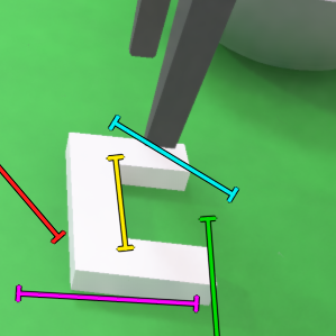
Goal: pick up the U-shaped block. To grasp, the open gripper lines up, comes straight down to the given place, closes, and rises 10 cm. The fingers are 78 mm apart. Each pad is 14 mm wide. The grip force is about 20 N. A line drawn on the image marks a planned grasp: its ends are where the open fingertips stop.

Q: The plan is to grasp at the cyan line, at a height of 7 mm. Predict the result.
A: It slips out as the fingers close.
